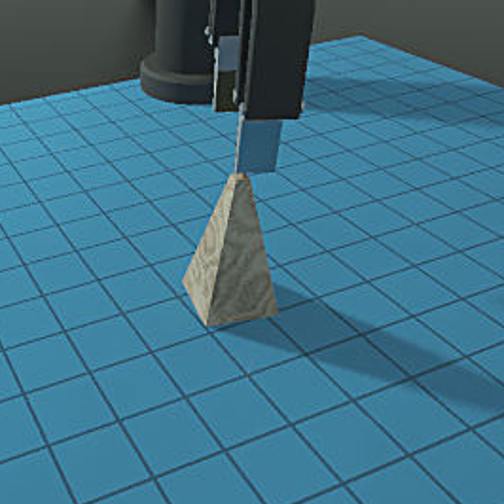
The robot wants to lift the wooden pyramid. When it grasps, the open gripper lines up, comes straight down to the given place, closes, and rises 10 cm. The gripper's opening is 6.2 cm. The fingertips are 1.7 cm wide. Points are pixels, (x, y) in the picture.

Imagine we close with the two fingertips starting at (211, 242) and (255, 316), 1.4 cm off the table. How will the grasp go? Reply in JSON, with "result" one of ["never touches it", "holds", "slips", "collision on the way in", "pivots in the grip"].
{"result": "holds"}
